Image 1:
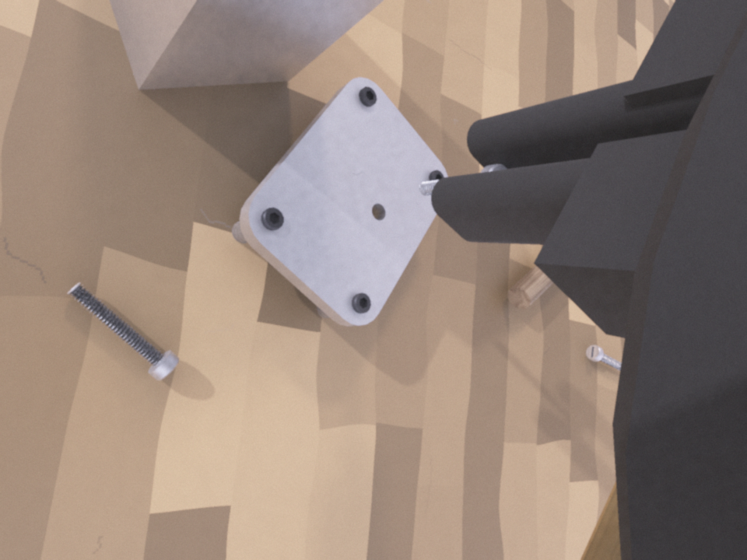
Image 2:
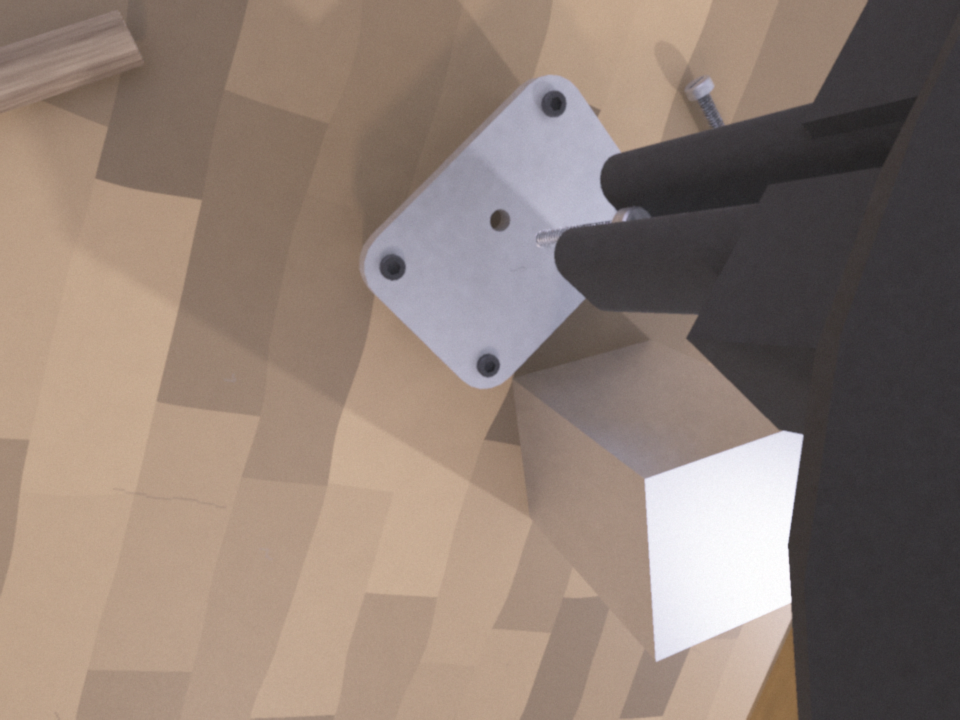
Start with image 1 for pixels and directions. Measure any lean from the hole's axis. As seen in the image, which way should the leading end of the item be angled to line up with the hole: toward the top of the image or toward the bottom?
bottom
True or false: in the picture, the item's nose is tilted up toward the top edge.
True
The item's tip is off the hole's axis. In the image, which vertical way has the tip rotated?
Up
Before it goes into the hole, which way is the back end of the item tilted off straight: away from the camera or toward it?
The back end is tilted 11.1° toward the camera.
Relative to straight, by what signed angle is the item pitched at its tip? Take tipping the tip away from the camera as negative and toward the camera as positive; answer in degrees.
-11.1°
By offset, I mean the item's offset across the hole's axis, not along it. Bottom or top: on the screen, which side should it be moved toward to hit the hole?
bottom
